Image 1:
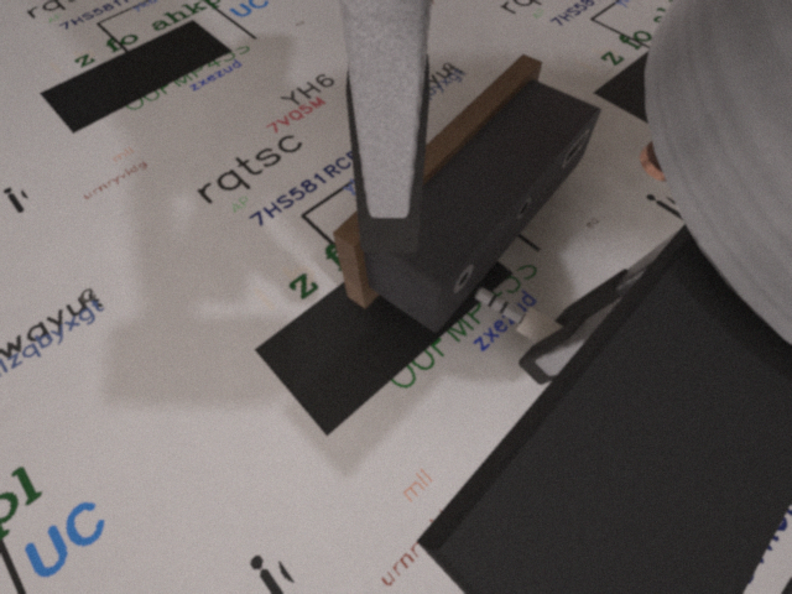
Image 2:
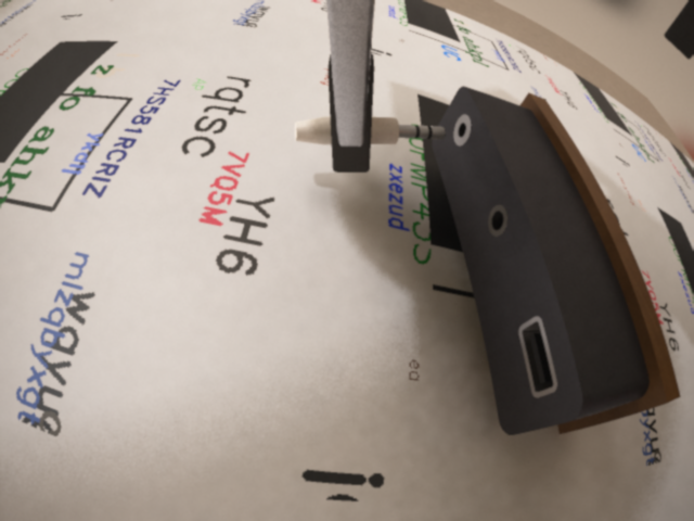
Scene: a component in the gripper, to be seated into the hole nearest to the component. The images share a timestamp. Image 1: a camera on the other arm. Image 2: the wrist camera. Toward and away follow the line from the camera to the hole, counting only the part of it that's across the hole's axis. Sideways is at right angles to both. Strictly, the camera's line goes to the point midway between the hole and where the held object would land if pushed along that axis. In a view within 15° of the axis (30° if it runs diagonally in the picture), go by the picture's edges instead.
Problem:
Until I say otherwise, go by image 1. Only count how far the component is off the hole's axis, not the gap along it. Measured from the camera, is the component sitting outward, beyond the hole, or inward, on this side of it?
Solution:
Outward
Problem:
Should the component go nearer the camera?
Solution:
Yes
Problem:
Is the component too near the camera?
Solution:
No
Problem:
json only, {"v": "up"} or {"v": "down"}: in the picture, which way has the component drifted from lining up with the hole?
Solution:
{"v": "down"}
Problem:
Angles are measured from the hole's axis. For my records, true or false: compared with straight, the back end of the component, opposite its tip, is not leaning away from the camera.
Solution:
False
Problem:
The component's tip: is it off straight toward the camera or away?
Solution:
Toward, by 9°.
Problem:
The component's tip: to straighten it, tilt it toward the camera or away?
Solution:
Away, by 9°.
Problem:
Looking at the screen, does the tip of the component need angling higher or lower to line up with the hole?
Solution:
Higher
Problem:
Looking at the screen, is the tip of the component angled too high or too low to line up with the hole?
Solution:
Too low
